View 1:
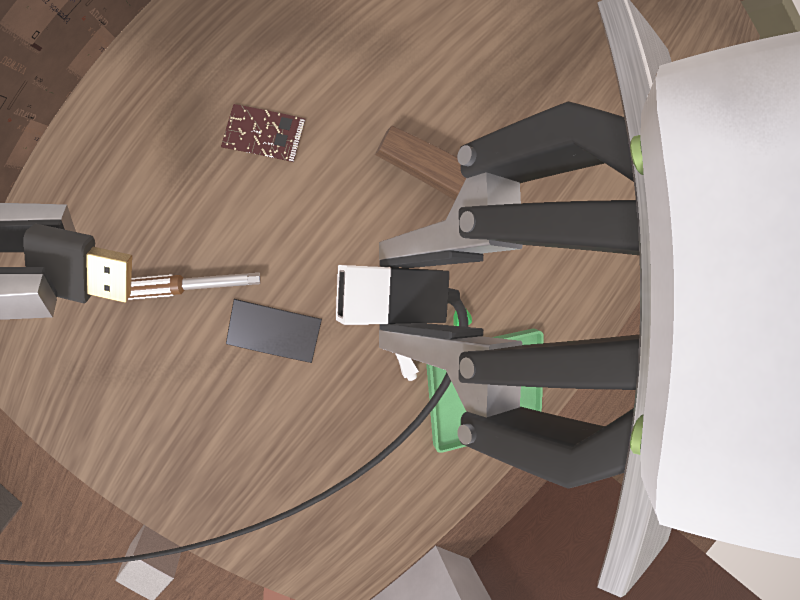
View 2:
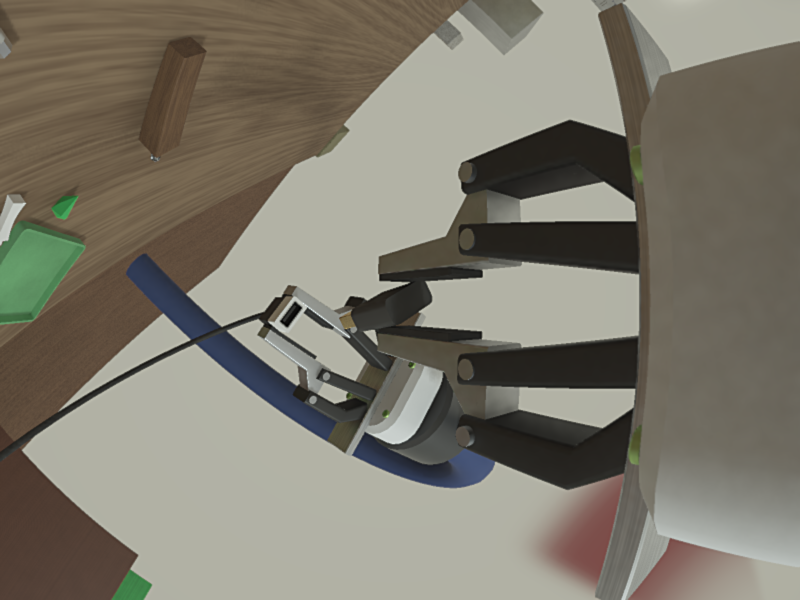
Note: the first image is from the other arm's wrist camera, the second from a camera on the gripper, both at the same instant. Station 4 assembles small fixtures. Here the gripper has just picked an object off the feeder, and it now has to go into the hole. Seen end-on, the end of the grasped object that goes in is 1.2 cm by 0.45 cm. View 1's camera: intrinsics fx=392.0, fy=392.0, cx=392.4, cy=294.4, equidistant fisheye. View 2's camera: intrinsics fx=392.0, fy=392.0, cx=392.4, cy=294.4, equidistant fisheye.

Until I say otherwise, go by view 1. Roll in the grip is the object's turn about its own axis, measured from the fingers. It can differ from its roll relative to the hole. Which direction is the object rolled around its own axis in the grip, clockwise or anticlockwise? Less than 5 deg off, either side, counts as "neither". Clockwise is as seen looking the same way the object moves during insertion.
Anticlockwise

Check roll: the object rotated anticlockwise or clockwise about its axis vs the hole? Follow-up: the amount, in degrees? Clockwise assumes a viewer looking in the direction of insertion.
Clockwise, 26 deg

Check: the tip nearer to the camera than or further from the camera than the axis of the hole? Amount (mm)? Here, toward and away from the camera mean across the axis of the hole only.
Nearer, 2.4 mm

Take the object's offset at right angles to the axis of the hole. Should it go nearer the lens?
No

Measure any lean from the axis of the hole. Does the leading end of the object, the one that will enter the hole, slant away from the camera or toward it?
toward

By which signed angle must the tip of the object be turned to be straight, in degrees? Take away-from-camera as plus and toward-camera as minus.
+2°

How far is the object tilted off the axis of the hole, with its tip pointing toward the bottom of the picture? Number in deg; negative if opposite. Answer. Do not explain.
+10

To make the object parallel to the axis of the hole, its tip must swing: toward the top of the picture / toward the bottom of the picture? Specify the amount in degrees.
Up, 10 deg

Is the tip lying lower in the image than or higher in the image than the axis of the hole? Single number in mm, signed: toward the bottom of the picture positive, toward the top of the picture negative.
-2.9

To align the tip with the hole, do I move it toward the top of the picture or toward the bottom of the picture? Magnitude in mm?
Down, 2.9 mm
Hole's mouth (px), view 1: (341, 294)
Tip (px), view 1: (129, 279)
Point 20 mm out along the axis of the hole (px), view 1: (271, 292)
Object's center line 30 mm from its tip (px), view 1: (36, 258)
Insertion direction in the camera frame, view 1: [0.91, 0.01, 0.42]
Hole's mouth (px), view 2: (291, 314)
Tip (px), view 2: (354, 316)
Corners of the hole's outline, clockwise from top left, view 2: (294, 301), (302, 307), (287, 328), (279, 321)
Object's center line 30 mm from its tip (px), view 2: (407, 301)
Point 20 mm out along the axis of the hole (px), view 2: (305, 315)
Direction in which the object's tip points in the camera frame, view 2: [-0.60, 0.18, 0.78]
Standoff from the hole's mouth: 58.9 mm
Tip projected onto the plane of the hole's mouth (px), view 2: (298, 312)
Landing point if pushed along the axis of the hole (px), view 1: (343, 283)
